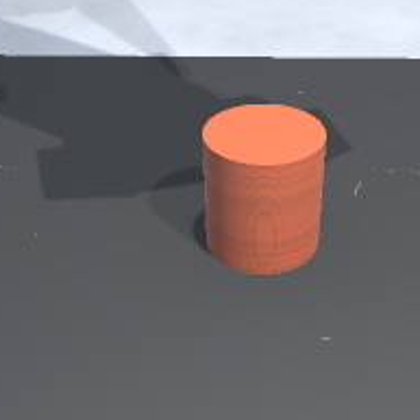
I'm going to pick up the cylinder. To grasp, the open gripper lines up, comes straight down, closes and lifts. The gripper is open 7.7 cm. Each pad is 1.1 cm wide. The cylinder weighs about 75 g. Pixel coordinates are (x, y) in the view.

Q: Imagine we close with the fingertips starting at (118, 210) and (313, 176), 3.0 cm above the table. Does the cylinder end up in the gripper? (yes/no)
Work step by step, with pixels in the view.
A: Way in: a finger hits the cylinder at (324, 140).
Answer: no
